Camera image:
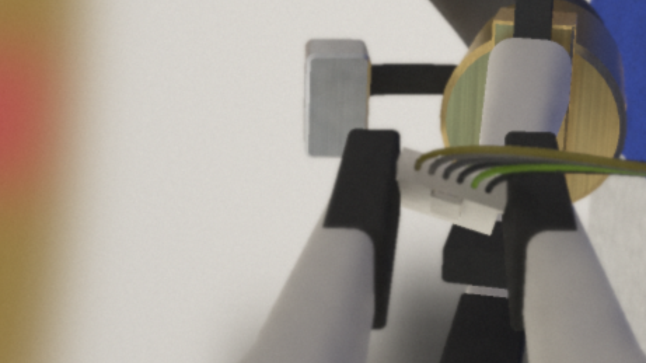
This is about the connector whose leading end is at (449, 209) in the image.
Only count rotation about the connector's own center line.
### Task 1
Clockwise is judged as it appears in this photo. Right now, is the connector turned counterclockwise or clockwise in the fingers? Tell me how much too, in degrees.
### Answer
clockwise, 17°
